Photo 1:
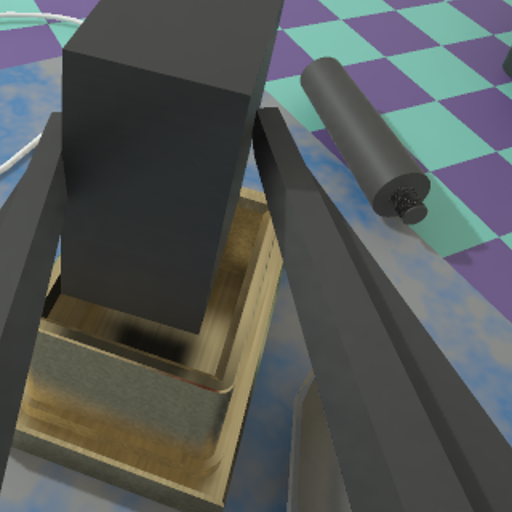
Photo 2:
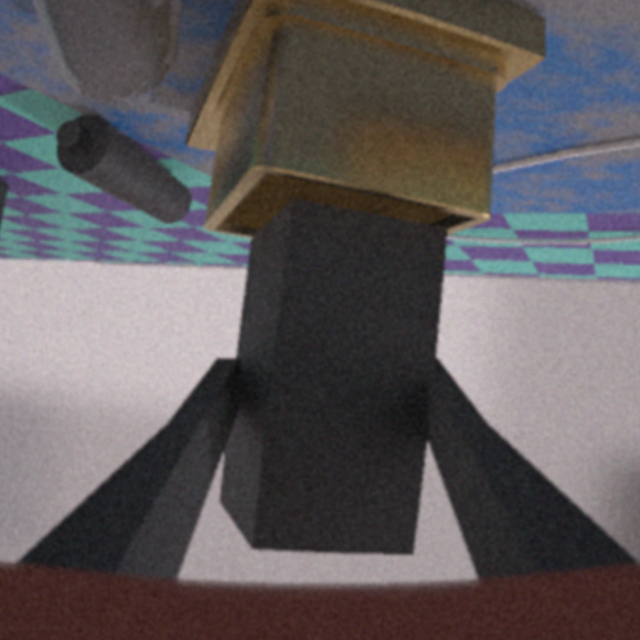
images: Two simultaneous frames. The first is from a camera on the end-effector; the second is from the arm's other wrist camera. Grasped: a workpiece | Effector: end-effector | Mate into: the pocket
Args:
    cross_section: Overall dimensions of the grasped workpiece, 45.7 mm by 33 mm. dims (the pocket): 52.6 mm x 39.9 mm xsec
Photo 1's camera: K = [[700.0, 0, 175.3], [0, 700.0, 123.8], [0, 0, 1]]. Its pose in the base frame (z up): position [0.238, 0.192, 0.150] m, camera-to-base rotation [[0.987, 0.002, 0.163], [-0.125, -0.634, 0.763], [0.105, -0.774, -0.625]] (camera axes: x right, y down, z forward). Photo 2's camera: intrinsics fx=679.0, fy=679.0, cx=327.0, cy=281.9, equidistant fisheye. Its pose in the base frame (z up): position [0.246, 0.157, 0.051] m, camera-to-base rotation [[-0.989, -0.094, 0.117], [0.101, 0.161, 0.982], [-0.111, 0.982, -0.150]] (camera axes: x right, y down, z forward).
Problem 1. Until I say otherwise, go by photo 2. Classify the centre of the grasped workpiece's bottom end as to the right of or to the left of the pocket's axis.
right
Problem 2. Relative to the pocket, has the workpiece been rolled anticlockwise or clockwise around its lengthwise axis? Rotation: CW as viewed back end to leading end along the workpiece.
anticlockwise
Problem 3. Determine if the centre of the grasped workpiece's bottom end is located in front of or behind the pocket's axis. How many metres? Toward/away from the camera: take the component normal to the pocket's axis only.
0.003 m behind
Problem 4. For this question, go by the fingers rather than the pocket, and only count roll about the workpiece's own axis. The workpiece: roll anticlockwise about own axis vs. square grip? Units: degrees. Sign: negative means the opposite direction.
-17
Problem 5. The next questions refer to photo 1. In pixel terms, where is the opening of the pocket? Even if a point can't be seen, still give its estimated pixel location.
[166, 255]
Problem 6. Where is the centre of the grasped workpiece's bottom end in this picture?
[157, 242]
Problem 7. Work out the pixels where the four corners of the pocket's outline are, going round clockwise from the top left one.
[128, 168], [265, 208], [215, 370], [46, 312]
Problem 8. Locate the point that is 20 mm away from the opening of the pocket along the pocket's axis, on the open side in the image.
[174, 199]
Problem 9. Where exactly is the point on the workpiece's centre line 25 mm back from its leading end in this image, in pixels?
[167, 169]
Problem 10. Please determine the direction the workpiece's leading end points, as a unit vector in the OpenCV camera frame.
[-0.11, 0.77, 0.63]
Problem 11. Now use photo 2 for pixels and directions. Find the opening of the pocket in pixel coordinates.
[329, 224]
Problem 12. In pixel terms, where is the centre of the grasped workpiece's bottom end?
[338, 234]
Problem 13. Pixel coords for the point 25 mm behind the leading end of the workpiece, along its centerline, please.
[326, 342]
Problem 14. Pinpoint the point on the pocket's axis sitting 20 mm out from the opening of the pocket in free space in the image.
[319, 312]
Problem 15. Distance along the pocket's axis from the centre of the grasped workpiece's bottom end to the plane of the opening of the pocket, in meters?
0.001 m
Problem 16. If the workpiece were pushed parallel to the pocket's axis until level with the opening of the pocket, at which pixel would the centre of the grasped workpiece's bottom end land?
[339, 228]
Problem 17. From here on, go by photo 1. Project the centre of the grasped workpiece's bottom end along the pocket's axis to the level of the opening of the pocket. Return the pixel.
[156, 245]
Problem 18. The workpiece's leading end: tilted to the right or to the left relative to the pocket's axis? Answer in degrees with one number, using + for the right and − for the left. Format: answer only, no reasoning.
0
